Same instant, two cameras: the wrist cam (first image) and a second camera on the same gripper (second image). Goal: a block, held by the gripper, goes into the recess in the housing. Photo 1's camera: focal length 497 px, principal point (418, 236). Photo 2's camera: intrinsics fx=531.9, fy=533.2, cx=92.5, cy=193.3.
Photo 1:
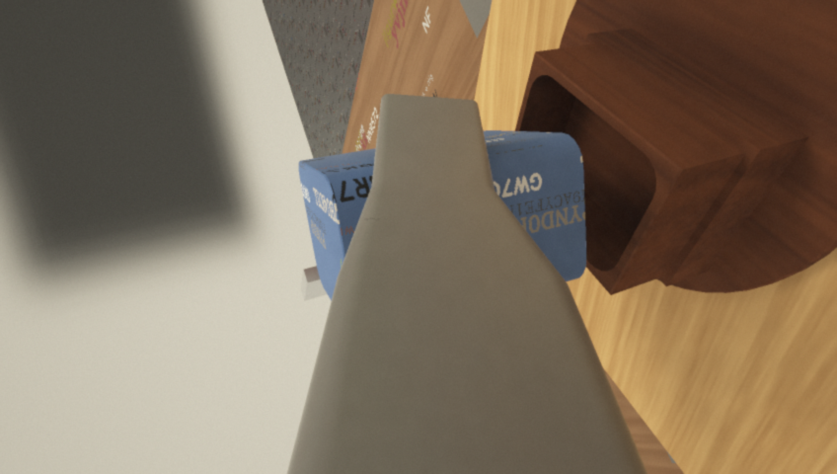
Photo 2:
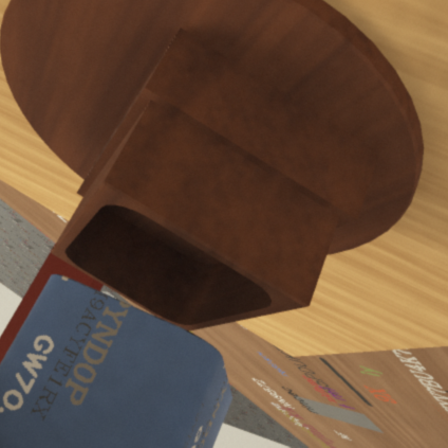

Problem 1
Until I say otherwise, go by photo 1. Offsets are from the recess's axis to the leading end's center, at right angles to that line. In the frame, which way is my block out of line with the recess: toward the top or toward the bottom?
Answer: bottom
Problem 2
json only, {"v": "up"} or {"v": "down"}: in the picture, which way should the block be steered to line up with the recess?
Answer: {"v": "up"}
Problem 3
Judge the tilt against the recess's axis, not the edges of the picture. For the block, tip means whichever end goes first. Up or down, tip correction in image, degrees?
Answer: Up 2°
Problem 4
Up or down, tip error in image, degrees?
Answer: Down 2°
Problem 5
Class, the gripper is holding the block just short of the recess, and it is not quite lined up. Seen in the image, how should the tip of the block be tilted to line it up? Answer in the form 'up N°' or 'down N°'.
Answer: up 2°
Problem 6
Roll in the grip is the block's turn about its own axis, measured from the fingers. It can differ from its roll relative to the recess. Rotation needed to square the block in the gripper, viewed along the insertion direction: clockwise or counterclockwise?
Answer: Clockwise
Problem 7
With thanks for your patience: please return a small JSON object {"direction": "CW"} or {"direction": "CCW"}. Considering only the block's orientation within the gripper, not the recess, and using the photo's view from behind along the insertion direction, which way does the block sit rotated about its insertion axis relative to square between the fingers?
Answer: {"direction": "CCW"}
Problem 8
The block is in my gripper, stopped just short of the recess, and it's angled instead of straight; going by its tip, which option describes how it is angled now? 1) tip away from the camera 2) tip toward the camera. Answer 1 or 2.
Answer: 2
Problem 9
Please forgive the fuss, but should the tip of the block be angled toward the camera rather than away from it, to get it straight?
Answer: No
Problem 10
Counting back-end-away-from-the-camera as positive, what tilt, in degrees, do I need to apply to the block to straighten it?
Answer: -2 degrees
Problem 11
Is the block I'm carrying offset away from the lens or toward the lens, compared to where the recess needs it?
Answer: It's offset away from the lens.
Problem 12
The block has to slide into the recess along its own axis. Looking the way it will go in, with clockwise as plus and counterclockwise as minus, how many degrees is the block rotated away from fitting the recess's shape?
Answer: -31°
